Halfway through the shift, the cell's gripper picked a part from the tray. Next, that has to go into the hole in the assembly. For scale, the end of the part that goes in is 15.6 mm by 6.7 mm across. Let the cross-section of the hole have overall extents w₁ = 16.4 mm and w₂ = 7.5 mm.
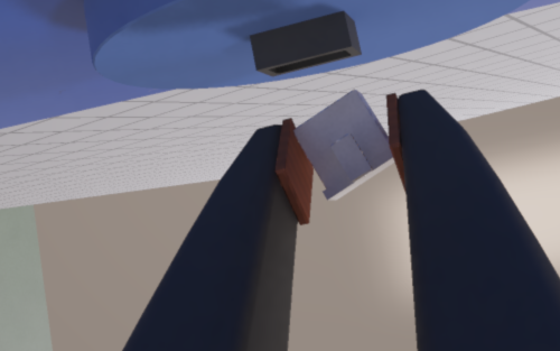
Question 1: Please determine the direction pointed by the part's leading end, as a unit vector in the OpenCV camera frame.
[-0.51, -0.81, 0.28]
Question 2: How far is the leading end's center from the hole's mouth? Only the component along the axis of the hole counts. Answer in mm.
10.1 mm
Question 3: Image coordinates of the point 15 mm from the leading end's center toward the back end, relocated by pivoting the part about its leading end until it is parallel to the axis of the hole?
[341, 183]
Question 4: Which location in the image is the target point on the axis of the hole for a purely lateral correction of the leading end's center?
[320, 110]
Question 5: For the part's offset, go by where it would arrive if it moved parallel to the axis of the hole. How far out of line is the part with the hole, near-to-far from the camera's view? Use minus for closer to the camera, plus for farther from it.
+3.4 mm
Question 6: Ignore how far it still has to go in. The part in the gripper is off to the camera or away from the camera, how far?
Away from the camera, 3.4 mm.
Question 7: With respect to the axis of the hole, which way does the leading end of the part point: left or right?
Left
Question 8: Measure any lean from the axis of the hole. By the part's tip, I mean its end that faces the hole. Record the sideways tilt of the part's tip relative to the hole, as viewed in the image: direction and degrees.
Left, 19°
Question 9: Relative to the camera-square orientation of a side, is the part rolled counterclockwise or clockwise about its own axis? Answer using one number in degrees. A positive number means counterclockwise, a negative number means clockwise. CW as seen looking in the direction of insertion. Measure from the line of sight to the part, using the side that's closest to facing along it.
+9
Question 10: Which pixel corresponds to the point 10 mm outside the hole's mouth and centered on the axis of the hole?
[320, 110]
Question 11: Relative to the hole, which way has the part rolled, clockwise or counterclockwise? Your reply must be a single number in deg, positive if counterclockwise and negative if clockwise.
0
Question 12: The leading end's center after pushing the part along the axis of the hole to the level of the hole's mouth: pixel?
[316, 64]
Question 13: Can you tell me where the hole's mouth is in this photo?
[310, 62]
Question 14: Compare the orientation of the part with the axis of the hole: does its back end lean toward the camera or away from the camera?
Toward
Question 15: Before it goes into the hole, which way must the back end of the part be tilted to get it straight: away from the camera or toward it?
The back end must be tilted 8° away from the camera.
